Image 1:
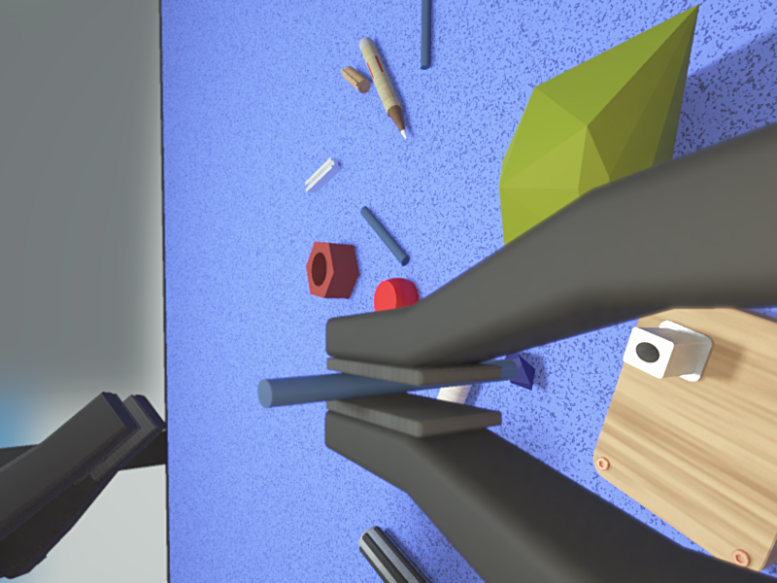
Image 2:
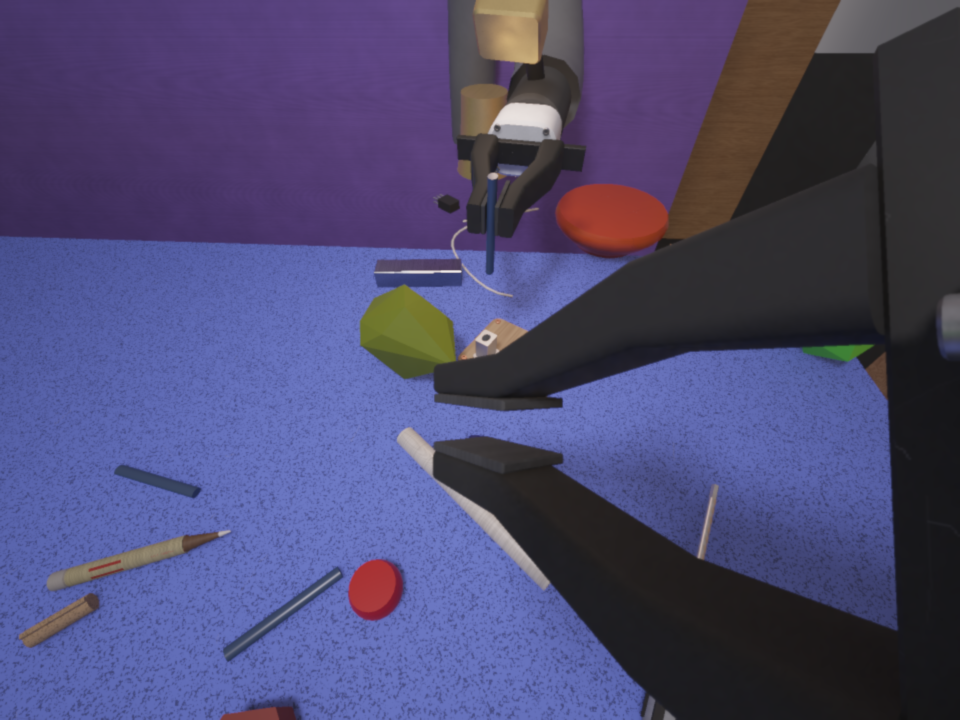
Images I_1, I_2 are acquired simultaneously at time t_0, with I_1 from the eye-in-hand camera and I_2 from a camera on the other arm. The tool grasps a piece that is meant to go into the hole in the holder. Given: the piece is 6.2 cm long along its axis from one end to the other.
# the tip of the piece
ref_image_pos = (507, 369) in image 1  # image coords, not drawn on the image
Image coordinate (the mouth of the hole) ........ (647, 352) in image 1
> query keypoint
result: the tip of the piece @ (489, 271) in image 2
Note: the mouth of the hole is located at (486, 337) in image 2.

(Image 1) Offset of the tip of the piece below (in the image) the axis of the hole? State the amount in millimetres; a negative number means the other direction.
+2.3

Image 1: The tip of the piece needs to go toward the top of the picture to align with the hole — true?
Yes

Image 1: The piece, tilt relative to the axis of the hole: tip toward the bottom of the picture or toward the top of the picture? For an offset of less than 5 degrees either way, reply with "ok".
ok

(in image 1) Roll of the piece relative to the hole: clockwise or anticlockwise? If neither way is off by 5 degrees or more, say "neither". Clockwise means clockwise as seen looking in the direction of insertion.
Anticlockwise

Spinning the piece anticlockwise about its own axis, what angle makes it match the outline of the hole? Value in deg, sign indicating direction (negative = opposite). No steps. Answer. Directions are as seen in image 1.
-21

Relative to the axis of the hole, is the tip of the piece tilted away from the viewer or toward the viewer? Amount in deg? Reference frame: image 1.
0 degrees

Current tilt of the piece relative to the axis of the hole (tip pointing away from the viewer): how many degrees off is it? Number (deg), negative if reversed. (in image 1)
0

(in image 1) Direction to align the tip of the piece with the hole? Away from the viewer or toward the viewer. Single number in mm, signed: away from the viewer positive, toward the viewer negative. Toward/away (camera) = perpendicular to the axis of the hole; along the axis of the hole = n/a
+0.4
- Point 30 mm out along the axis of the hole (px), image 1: (586, 355)
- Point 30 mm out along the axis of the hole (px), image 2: (486, 308)
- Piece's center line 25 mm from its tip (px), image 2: (490, 237)
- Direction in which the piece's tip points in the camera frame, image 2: [-0.01, 0.65, 0.76]
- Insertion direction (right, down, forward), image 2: [0.01, 0.65, 0.76]
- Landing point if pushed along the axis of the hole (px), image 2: (489, 337)
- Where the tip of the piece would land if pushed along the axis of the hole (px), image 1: (649, 359)

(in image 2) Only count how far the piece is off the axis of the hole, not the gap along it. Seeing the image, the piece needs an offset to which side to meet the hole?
The left

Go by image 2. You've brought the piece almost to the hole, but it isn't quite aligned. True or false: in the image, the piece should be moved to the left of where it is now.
True
